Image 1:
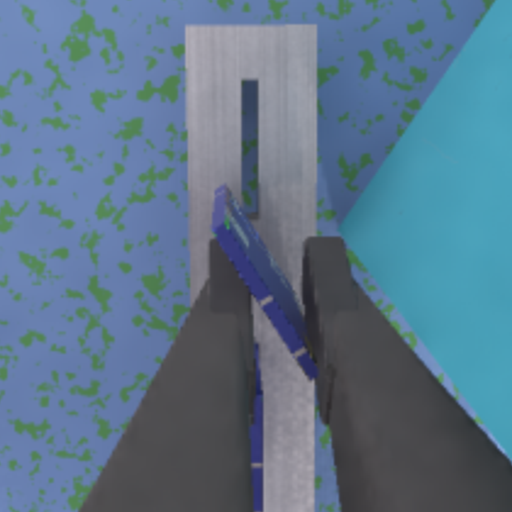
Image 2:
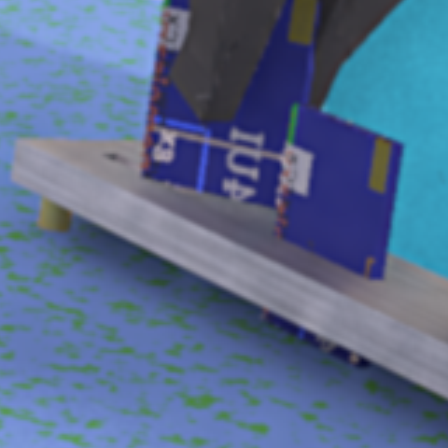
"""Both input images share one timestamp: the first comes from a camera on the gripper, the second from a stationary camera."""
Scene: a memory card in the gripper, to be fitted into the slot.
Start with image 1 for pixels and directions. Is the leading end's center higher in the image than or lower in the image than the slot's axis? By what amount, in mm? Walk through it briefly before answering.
Leading end at (256, 242), slot at (250, 150)
Gap along the axis ≈ 1.0 mm
Pushed straight in, it lands at (256, 241)
Its miss has a component of 90.7 px toward the bottom of the picture
Scale that way ≈ 5.56 px/mm
Offset = 90.7 / 5.56 = 16.3 mm
Final answer: Lower, 16.3 mm
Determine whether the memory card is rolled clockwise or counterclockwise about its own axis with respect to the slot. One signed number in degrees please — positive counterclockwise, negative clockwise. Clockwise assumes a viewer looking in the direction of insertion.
32
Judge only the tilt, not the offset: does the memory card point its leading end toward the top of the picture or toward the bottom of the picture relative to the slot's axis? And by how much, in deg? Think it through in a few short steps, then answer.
Leading end at (256, 242)
30 mm back along its center line: (267, 298)
If it were straight, that would be at (267, 298)
The difference has a component of 0.0 px toward the bottom of the picture
At about 7.37 px/mm, that's 0.0 / 7.37 = 0.0 mm
Its rear end leans asin(0.0 / 30) = 0° that way
Final answer: 0°
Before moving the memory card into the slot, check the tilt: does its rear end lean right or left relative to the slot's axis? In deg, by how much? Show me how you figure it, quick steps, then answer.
Leading end at (256, 242)
30 mm back along its center line: (267, 298)
If it were straight, that would be at (267, 298)
The difference has a component of 0.0 px left
At about 7.63 px/mm, that's 0.0 / 7.63 = 0.0 mm
Its rear end leans asin(0.0 / 30) = 0° that way
Final answer: 0°
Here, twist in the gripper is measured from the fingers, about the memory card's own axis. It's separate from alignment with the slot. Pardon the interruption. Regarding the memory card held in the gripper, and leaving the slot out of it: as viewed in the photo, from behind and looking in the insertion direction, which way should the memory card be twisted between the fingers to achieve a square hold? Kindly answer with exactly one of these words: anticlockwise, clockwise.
clockwise
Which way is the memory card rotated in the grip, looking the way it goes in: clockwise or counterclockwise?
counterclockwise
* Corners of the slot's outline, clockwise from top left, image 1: (240, 78), (258, 78), (259, 220), (242, 220)
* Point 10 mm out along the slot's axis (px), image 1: (252, 156)
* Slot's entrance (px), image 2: (149, 173)
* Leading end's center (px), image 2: (214, 193)
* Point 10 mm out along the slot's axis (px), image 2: (159, 108)
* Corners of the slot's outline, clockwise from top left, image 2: (99, 153), (116, 153), (202, 193), (185, 193)
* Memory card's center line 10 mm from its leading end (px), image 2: (224, 127)
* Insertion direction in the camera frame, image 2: [-0.10, 0.97, 0.20]
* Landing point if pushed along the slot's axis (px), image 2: (213, 200)
